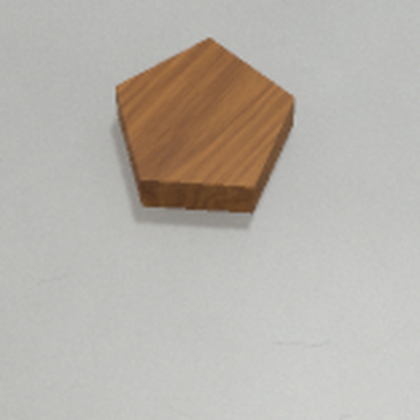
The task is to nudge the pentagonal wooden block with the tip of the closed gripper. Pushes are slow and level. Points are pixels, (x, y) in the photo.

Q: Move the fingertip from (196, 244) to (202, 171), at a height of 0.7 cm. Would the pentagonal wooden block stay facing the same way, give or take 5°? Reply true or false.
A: true
